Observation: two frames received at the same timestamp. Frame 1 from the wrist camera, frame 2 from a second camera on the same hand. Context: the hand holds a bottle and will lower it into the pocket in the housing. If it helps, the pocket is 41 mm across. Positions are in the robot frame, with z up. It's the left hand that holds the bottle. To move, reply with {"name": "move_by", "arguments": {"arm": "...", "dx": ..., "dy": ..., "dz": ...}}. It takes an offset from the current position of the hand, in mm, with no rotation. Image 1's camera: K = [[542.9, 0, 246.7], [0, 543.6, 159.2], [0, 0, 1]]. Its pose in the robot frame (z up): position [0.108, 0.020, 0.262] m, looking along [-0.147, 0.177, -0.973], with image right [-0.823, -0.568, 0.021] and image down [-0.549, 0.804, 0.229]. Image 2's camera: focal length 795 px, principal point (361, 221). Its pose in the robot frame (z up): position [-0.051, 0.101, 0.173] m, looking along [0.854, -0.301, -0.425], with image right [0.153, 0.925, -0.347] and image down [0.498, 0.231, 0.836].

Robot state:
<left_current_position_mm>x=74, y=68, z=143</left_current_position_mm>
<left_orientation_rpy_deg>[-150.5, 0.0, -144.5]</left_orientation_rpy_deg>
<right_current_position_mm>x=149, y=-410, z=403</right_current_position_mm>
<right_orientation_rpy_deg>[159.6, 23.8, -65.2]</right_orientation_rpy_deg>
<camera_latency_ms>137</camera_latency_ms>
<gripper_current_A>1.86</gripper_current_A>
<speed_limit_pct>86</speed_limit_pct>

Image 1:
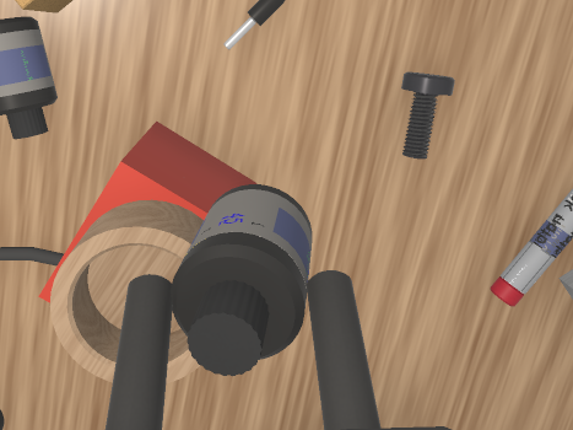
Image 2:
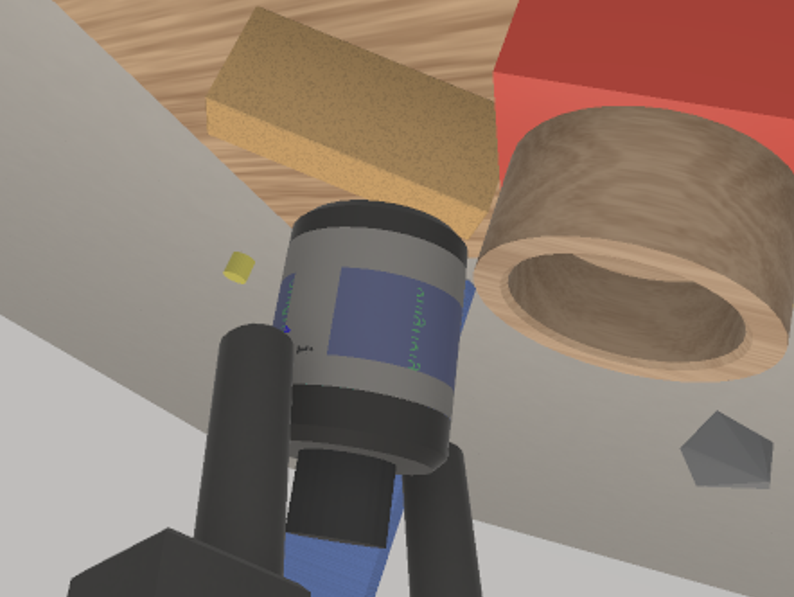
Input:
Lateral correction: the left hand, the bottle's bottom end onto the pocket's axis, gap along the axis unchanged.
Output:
{"name": "move_by", "arguments": {"arm": "left", "dx": 15, "dy": 42, "dz": 0}}
